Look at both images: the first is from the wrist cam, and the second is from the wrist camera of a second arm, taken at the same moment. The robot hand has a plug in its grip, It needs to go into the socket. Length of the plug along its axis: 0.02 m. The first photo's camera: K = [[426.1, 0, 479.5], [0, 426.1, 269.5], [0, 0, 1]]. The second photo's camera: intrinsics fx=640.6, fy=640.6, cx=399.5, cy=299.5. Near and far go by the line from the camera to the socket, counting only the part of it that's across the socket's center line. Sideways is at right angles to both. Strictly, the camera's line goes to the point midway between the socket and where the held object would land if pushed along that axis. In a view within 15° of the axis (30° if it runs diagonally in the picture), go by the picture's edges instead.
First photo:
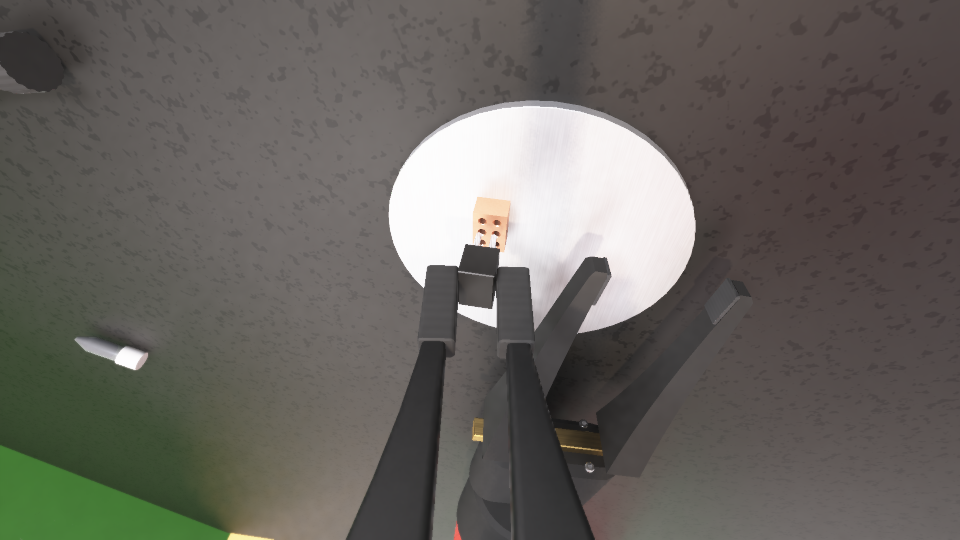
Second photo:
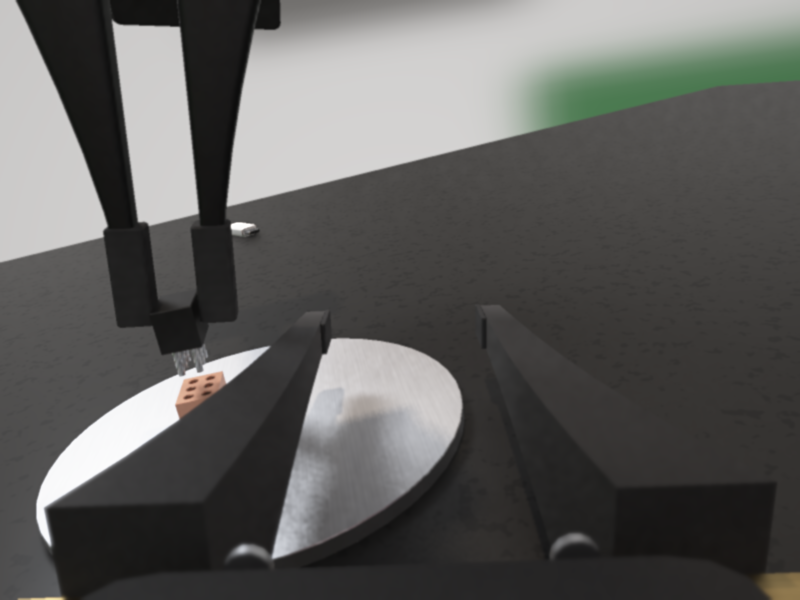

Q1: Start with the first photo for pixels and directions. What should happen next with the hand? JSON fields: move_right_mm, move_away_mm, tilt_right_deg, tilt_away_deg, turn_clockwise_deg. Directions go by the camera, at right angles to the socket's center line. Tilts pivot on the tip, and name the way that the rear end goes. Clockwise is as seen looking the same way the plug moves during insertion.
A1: {"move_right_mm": -0.1, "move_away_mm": 0.1, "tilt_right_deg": 0, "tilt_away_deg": 0, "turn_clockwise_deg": 0}
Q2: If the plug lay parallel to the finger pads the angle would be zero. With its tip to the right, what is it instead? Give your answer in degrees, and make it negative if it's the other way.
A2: 9
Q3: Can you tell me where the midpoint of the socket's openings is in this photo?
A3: x=489, y=233
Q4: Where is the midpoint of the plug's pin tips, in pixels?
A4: x=486, y=246
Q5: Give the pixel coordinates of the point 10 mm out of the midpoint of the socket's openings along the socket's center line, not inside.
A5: x=484, y=252
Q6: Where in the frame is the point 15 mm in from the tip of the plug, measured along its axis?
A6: x=478, y=278
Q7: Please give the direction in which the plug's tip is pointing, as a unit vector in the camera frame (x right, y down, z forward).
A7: [0.17, -0.72, 0.67]
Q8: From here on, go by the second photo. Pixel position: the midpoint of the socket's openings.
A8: x=199, y=386
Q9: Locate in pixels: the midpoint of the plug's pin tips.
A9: x=193, y=366
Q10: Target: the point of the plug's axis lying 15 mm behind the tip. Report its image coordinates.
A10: x=180, y=318
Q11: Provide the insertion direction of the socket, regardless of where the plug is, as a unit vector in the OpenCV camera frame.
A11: [0.15, 0.93, 0.34]
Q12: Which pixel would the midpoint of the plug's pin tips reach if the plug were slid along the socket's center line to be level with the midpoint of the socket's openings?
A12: x=200, y=386
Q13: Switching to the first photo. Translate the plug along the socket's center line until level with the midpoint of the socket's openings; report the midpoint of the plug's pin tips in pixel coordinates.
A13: x=489, y=233
